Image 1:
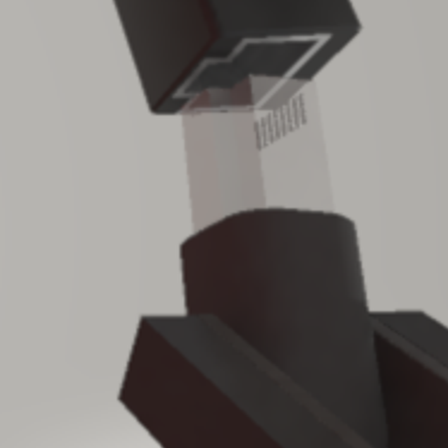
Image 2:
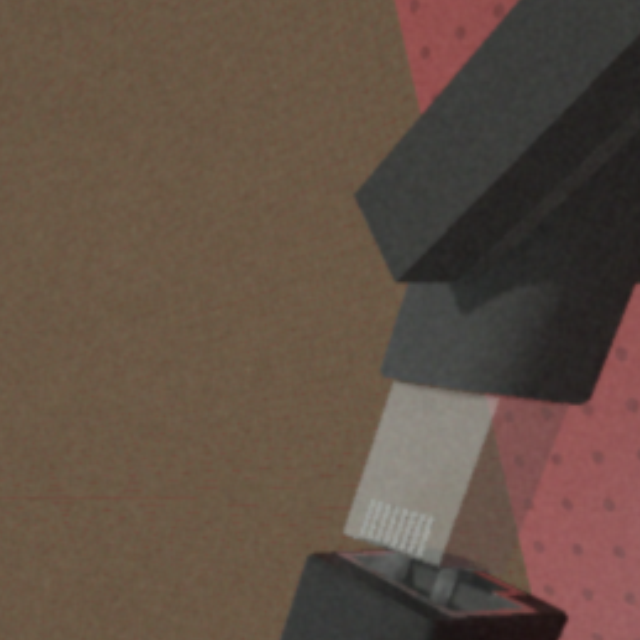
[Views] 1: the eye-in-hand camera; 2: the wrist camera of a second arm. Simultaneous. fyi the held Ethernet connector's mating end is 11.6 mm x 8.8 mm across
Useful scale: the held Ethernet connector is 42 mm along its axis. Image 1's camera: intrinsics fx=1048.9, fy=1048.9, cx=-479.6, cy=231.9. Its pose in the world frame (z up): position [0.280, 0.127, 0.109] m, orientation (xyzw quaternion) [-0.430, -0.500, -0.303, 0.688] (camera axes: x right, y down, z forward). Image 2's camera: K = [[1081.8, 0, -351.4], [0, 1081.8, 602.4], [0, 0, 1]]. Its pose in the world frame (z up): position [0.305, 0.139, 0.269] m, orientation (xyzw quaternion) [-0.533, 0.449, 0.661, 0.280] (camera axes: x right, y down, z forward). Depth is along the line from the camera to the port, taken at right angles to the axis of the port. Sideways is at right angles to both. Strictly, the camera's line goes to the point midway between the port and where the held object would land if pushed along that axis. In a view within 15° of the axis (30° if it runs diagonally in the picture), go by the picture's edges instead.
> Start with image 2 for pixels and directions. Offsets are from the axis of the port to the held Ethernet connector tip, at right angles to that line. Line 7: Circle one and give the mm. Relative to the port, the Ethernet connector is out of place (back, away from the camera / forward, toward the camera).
Back, away from the camera, 1.4 mm
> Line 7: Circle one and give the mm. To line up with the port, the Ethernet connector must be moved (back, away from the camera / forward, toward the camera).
Forward, toward the camera, 1.4 mm
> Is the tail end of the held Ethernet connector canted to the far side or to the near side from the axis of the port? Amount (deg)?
Far side, 10°
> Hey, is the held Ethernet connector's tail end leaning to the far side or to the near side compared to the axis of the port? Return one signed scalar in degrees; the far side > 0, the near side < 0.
+10
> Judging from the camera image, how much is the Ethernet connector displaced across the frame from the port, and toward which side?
1.7 mm toward the left
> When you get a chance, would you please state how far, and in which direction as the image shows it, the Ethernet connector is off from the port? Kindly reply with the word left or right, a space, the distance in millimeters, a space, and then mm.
left 1.7 mm
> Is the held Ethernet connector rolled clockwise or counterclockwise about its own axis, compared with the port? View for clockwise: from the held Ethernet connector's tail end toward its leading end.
Clockwise
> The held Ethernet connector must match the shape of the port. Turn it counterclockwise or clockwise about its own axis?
Counterclockwise
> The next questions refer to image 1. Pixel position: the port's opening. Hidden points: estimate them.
(251, 75)
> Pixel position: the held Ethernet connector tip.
(246, 101)
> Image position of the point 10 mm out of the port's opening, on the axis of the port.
(282, 155)
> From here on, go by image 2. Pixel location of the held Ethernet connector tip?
(419, 553)
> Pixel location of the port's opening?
(432, 581)
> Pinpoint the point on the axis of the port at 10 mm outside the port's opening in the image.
(472, 477)
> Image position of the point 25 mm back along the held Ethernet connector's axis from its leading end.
(519, 273)
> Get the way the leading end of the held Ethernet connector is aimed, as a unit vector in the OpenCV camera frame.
[-0.13, 0.95, 0.30]
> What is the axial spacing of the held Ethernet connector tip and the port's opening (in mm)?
1.8 mm
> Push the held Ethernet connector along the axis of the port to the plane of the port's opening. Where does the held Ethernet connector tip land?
(412, 571)
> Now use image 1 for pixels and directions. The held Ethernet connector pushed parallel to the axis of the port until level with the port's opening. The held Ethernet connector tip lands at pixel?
(240, 87)
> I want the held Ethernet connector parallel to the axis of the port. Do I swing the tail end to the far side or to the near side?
Near side
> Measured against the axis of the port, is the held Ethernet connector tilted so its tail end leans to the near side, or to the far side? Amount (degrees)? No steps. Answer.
Far side, 2°
